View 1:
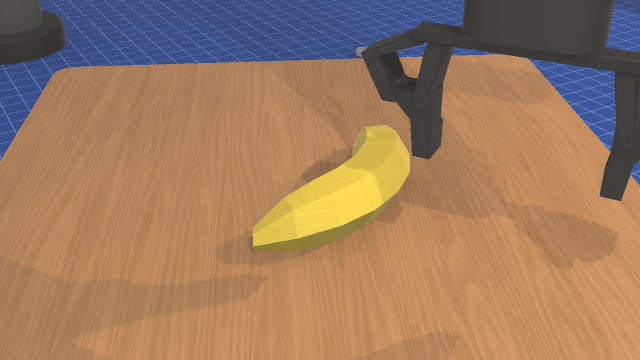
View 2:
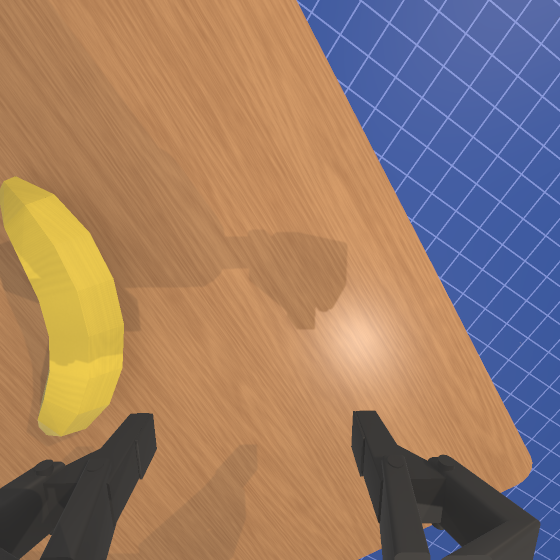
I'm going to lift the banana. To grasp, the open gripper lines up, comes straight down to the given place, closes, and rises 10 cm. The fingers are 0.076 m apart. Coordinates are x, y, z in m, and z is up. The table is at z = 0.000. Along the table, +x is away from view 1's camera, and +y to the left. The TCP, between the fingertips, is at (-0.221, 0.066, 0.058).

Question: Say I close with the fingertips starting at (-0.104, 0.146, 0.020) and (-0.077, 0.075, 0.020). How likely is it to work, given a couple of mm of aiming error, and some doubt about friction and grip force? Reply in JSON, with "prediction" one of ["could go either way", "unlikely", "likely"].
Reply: {"prediction": "unlikely"}
